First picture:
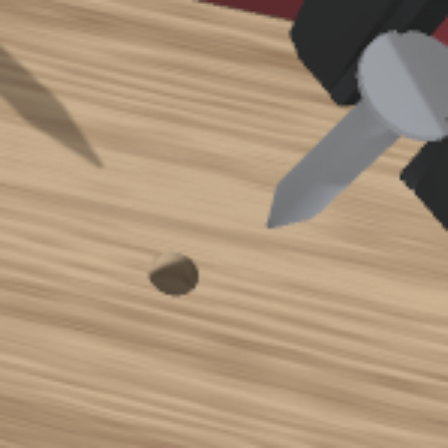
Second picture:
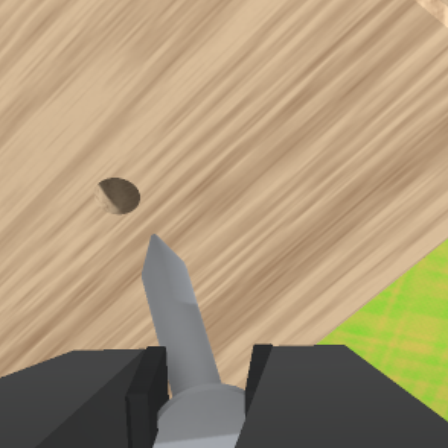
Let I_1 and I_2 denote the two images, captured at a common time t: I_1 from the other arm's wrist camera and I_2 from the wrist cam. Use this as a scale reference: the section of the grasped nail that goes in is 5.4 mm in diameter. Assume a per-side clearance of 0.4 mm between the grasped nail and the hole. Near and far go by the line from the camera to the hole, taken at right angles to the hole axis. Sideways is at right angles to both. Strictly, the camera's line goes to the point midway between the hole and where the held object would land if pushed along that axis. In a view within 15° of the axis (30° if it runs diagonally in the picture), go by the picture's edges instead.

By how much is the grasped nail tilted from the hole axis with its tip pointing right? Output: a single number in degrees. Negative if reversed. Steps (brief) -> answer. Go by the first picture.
Tip at (269, 225)
30 mm back along its center line: (383, 115)
If it were straight, that would be at (321, 73)
The difference has a component of 71.1 px right
At about 10.04 px/mm, that's 71.1 / 10.04 = 7.1 mm
Its rear end leans asin(7.1 / 30) = 14° that way, so its tip points left
Final answer: -14
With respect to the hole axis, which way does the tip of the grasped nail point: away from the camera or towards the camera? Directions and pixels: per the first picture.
Away
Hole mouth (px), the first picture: (173, 273)
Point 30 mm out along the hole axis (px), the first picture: (213, 134)
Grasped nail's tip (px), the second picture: (154, 236)
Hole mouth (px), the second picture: (116, 196)
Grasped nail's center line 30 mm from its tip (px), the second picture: (196, 387)
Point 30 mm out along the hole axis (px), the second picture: (94, 353)
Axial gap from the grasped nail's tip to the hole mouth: 15.8 mm
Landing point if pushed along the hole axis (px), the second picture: (162, 159)
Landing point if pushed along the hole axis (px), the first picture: (245, 295)
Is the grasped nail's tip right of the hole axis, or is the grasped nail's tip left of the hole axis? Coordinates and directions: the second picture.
Right
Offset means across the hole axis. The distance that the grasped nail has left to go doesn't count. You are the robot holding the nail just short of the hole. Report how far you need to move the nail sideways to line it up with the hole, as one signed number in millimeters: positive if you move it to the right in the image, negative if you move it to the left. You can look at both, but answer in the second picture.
-5.2 mm
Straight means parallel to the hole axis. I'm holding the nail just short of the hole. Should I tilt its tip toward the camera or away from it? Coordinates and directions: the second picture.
Toward the camera.
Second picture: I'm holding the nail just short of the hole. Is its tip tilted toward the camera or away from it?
Away from the camera.
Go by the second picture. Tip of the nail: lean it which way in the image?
Right
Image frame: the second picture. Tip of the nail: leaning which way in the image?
Left
